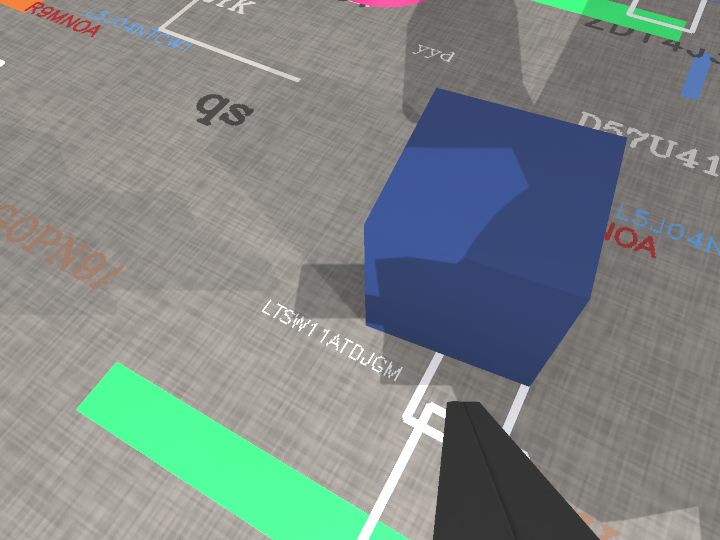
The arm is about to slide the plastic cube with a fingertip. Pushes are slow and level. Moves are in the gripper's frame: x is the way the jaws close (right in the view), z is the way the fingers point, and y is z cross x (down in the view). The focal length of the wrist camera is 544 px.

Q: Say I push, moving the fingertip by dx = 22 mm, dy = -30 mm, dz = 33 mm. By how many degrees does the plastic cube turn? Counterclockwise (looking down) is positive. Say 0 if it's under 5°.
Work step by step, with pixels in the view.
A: The push goes from [461, 414] to [532, 243].
In the view, it goes mostly up.
The center of mass is at [483, 240]. Projected to the push's height, it's at [497, 195].
The push's line passes right of the center of mass.
Pushing up, right of the center of mass, turns it counterclockwise.
Answer: 15

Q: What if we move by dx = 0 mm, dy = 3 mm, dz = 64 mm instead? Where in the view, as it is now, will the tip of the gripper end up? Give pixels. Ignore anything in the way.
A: [429, 320]

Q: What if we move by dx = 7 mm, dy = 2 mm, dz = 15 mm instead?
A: [479, 390]

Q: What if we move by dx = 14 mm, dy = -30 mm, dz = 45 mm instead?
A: [491, 231]

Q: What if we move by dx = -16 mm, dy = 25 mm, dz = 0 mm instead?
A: [384, 511]

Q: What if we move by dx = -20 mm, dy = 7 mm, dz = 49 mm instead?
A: [366, 348]

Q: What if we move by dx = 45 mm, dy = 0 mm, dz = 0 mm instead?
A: [675, 414]

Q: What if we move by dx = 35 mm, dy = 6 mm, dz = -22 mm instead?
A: [679, 508]
